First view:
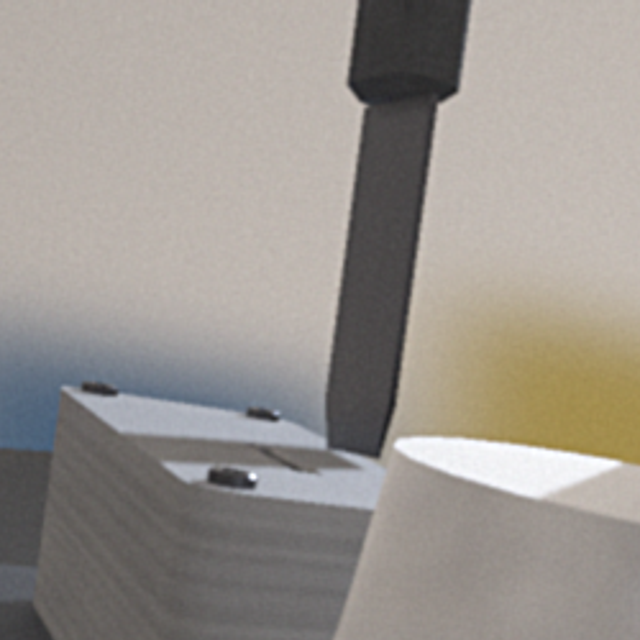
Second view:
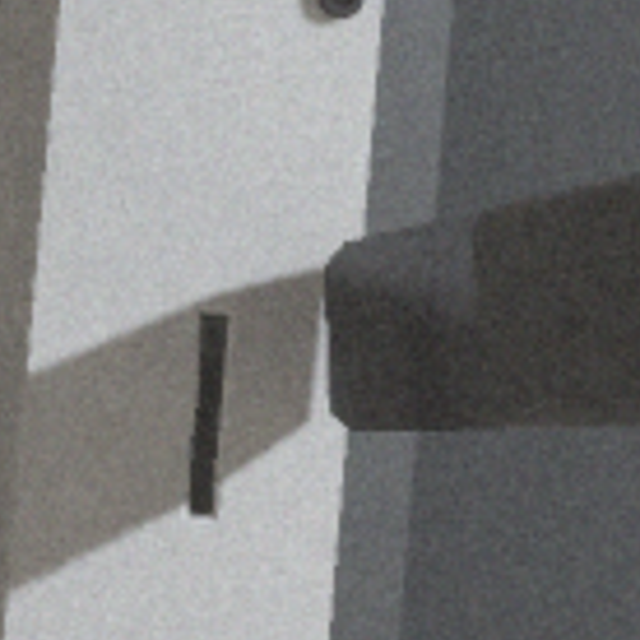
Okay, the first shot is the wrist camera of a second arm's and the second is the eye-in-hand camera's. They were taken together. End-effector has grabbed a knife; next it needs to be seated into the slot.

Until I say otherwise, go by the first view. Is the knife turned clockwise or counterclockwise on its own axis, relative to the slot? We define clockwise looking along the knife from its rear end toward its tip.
Counterclockwise

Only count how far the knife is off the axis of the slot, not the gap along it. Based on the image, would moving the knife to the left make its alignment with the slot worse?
No

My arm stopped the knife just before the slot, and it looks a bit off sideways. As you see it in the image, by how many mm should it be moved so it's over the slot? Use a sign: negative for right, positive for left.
+9.4 mm

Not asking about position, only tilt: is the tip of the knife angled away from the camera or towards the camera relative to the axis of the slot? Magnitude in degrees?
Towards, 4 degrees

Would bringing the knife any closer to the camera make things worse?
No
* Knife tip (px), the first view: (352, 453)
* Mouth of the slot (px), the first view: (281, 457)
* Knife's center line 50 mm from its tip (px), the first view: (398, 113)
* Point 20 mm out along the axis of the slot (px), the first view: (304, 313)
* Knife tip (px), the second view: (328, 338)
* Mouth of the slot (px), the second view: (209, 415)
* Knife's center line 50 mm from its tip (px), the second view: (506, 317)
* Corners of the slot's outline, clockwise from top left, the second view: (205, 312), (230, 314), (213, 517), (188, 517)
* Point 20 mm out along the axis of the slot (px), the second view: (264, 428)
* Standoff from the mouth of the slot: 0.9 mm
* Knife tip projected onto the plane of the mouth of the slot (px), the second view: (326, 338)
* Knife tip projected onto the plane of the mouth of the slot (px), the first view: (351, 459)
